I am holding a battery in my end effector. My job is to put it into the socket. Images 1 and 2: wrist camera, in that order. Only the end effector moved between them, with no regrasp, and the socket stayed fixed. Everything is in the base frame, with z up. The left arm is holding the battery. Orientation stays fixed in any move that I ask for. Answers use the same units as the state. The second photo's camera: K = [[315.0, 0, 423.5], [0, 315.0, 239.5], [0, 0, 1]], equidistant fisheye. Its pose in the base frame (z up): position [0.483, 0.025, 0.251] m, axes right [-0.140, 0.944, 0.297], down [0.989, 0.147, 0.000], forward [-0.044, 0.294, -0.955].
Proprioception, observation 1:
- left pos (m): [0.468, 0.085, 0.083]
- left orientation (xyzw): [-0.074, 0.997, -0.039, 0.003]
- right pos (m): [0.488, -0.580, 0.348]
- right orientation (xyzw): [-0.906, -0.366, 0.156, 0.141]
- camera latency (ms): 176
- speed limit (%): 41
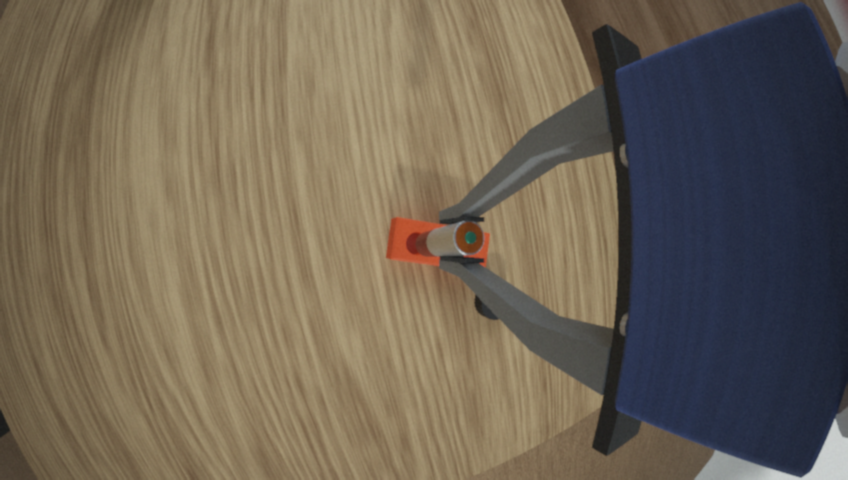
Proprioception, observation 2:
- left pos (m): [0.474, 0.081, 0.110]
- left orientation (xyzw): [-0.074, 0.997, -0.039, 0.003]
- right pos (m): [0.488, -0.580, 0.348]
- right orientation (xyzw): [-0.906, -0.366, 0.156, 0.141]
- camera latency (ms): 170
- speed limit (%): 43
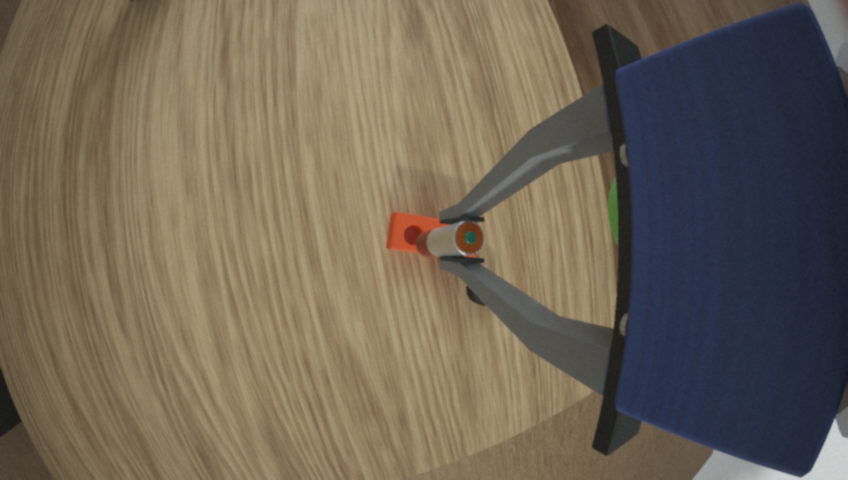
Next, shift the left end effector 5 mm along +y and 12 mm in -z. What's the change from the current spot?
[0.000, 0.005, -0.012]
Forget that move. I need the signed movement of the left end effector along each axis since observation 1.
[0.006, -0.004, 0.027]
